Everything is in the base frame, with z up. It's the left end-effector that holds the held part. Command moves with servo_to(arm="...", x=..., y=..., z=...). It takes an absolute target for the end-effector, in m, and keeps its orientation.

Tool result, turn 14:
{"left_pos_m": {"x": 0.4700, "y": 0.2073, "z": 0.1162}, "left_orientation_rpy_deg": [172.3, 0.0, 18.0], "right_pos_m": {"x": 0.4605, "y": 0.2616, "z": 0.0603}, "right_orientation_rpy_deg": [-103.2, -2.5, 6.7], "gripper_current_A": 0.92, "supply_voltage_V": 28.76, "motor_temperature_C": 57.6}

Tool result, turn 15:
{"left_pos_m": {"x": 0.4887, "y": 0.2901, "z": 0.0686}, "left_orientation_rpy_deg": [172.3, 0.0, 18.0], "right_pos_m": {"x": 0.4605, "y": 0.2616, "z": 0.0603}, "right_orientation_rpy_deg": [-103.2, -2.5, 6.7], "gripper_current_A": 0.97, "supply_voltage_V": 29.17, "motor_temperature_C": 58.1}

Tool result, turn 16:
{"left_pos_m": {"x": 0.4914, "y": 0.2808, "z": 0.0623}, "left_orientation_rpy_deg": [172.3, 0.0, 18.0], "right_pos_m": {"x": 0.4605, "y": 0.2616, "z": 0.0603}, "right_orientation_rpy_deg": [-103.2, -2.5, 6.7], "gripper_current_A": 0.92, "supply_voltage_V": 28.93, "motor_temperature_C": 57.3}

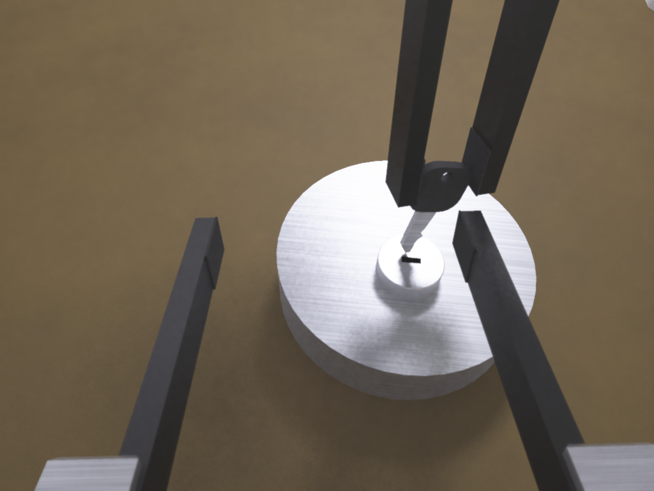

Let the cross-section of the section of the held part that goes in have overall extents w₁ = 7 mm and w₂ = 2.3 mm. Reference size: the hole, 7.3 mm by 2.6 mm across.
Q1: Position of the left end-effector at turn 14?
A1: {"x": 0.4700, "y": 0.2073, "z": 0.1162}

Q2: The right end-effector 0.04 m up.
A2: servo_to(arm="right", x=0.4605, y=0.2616, z=0.1003)
